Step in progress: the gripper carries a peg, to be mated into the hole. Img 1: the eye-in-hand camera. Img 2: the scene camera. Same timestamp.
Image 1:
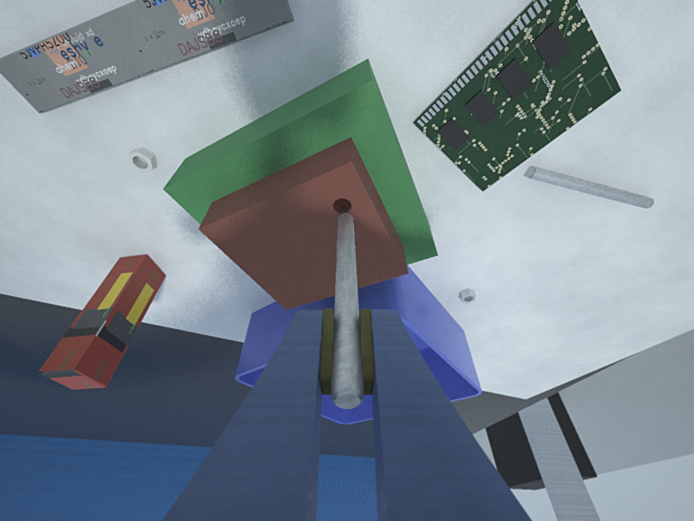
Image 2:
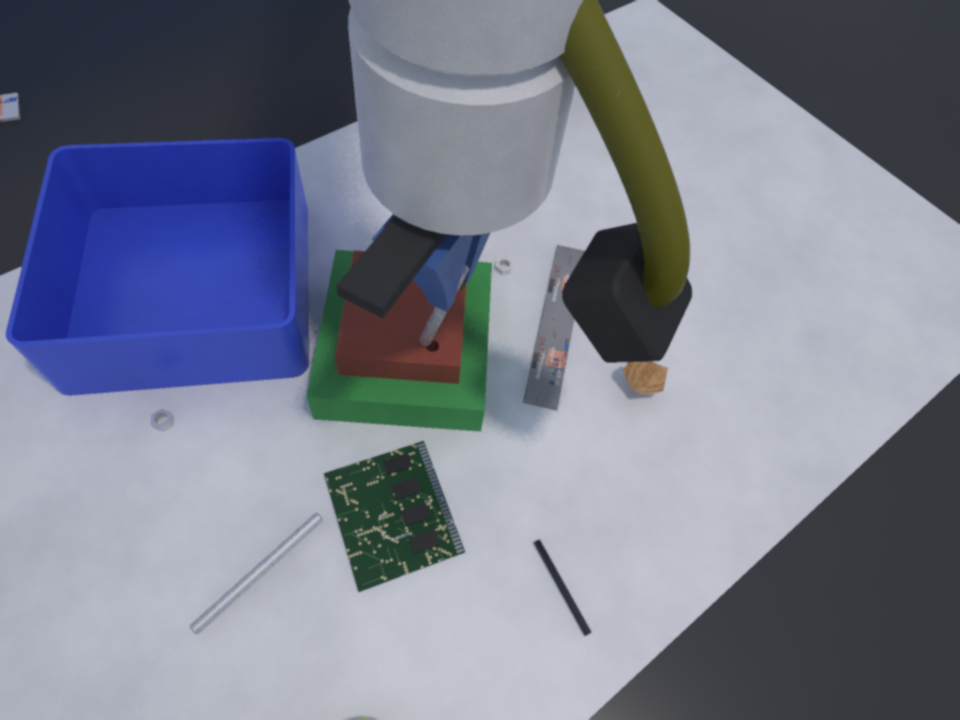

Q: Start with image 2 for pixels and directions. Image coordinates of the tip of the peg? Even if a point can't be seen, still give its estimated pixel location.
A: x=424, y=341
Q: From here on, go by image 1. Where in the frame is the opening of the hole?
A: x=342, y=206
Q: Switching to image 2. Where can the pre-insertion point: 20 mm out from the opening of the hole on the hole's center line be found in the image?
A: x=432, y=323
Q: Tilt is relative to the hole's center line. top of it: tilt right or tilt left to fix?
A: left
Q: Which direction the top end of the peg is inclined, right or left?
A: It is inclined to the right.
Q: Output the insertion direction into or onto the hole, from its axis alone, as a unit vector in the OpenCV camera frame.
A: [-0.08, 0.50, 0.86]
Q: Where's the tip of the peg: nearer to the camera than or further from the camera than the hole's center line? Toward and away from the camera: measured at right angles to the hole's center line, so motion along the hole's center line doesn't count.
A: Further
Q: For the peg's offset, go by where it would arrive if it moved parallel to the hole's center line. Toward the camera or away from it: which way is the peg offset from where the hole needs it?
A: Away
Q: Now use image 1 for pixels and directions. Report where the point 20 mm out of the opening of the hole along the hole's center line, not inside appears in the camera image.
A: x=341, y=244
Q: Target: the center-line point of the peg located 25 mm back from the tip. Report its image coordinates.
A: x=346, y=255
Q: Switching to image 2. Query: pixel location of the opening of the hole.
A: x=432, y=345
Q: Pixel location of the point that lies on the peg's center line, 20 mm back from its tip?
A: x=433, y=323
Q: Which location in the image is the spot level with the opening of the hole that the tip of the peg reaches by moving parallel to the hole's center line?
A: x=424, y=344
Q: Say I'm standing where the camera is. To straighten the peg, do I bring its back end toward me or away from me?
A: Away
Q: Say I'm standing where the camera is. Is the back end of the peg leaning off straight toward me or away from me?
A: Toward
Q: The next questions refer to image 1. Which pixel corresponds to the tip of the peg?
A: x=345, y=219
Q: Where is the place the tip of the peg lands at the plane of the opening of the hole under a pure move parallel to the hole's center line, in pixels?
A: x=345, y=214
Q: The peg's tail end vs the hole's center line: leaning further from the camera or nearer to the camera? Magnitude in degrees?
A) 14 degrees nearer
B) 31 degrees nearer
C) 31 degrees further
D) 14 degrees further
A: A
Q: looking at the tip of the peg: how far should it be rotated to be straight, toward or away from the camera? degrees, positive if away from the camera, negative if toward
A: -14°
